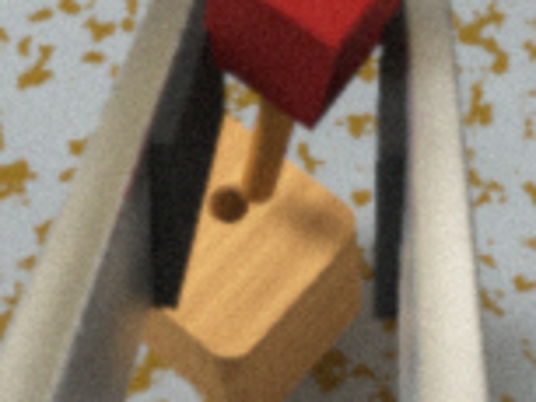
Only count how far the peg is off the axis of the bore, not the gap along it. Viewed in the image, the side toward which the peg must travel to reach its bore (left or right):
Left
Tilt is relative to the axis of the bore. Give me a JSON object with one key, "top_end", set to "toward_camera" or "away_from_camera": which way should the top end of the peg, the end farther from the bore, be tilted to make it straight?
{"top_end": "away_from_camera"}
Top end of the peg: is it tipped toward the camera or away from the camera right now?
toward
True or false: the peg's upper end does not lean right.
false
